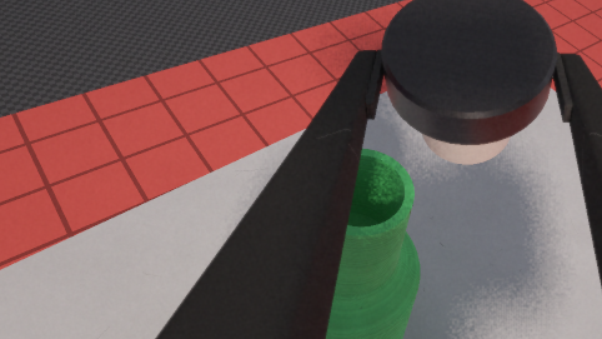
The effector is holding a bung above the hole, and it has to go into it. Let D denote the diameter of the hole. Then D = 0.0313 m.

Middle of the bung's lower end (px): (466, 123)
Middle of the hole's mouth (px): (360, 188)
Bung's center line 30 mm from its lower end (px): (468, 57)
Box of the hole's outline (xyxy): [314, 155, 404, 226]
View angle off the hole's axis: 39°
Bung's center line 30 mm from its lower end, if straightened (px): (492, 40)
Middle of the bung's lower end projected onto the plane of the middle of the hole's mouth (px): (434, 227)
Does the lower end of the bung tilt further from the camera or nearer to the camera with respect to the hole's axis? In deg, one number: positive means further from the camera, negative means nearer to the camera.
15
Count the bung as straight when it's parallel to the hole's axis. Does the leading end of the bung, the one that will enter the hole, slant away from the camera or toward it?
away
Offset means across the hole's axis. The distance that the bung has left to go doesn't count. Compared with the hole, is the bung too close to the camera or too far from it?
Too close
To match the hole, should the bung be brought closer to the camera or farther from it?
Farther
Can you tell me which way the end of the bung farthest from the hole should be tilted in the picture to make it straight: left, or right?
Right
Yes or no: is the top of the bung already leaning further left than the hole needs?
yes
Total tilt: 18°
